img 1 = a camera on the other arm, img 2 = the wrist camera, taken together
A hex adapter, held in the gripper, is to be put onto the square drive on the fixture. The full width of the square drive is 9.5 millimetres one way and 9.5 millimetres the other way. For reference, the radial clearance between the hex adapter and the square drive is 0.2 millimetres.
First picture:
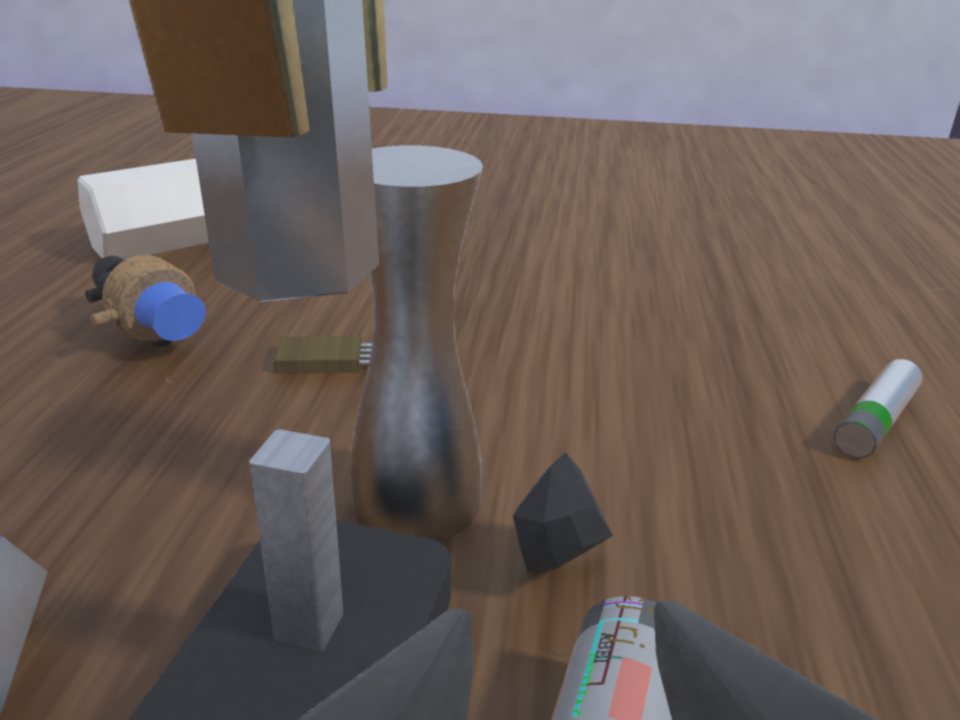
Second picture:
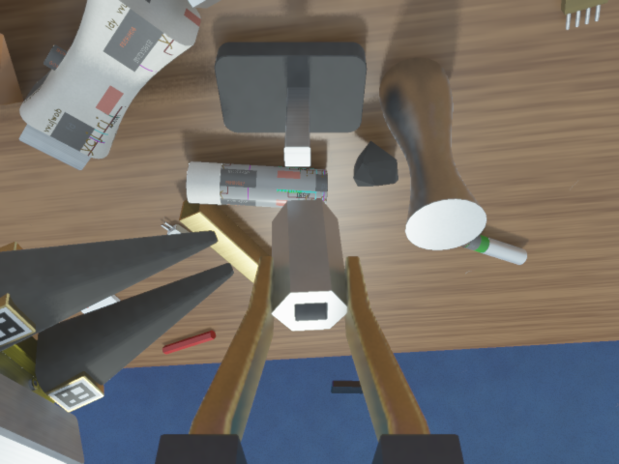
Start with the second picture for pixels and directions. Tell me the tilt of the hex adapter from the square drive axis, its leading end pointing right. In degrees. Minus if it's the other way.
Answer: -3
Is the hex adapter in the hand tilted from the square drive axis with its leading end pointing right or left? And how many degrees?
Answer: 3° left
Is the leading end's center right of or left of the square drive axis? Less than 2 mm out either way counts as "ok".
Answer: Right
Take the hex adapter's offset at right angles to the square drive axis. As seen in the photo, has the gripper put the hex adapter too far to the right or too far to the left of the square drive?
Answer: It has put it too far to the right.
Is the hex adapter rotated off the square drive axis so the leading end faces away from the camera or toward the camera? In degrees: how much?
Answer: 3° away
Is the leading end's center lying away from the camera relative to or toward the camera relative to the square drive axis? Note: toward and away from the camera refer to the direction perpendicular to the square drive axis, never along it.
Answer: Away
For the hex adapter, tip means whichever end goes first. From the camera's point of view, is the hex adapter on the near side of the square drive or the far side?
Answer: The far side.
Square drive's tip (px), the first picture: (290, 450)
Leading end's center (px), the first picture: (299, 273)
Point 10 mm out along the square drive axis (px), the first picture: (284, 395)
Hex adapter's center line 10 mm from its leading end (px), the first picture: (291, 203)
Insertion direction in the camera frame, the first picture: [-0.03, 0.87, 0.49]
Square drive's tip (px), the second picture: (297, 157)
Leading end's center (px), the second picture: (304, 219)
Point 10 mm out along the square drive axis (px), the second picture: (297, 175)
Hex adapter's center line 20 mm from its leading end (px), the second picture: (307, 265)
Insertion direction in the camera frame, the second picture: [0.00, -0.78, 0.63]
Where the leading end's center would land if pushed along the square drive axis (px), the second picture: (305, 162)
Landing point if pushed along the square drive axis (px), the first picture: (314, 442)
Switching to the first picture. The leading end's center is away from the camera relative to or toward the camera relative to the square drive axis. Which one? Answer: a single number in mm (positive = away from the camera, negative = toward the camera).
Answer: +1.3
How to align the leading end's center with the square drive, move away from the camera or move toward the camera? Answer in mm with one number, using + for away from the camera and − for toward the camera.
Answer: -1.3
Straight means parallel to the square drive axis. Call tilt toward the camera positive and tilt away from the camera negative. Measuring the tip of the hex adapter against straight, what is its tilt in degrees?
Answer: +4°
